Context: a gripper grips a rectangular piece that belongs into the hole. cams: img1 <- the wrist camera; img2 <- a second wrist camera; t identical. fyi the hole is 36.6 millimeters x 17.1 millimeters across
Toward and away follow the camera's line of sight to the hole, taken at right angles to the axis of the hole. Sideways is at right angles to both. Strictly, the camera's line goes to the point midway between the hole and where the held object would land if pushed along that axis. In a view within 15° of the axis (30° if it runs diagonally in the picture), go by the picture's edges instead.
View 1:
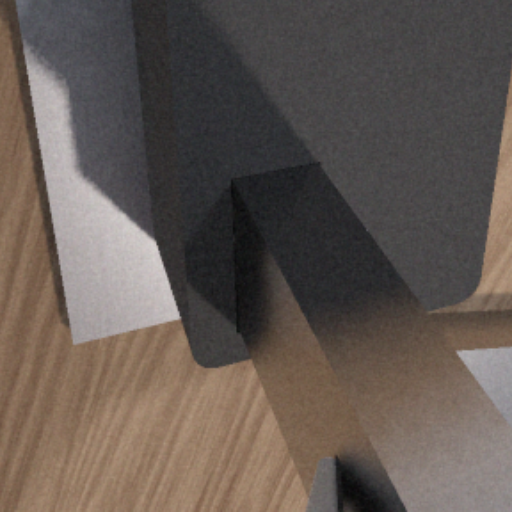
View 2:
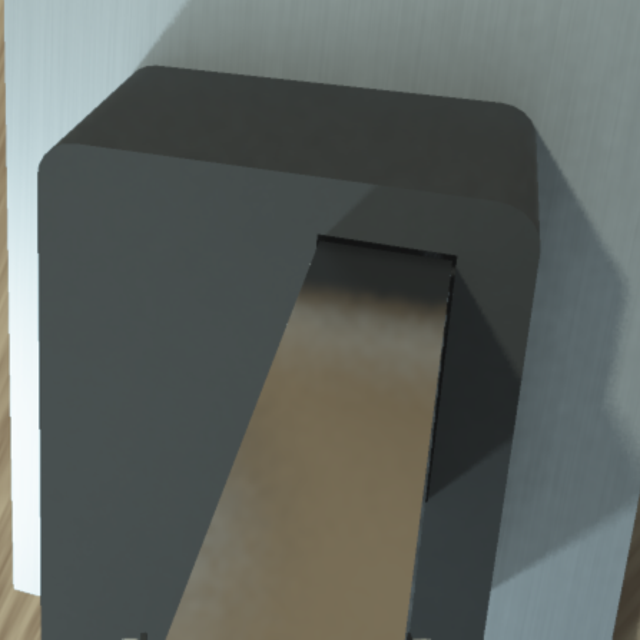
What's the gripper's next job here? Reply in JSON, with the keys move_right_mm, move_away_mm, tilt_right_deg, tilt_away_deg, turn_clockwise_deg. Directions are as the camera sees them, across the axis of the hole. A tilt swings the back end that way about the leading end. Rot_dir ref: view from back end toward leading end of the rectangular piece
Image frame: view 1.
{"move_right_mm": -0.1, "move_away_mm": 0.4, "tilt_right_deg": 0, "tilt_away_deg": 0, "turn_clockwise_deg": 0}
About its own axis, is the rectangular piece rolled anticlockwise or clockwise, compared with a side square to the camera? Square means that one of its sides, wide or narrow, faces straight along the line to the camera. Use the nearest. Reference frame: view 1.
clockwise
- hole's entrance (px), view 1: [277, 251]
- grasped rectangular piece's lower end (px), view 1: [277, 250]
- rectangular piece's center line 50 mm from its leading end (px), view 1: [397, 472]
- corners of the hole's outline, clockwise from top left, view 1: [230, 179], [320, 161], [317, 313], [236, 333]
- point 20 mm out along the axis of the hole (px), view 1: [315, 322]
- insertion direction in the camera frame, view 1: [-0.33, -0.42, 0.84]
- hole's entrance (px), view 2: [373, 370]
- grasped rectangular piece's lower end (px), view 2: [373, 373]
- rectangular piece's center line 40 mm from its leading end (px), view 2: [326, 579]
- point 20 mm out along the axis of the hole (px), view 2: [353, 459]
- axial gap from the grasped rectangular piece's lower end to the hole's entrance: 0.2 mm
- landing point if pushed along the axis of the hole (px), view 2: [373, 373]
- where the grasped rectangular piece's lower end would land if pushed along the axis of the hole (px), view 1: [276, 249]
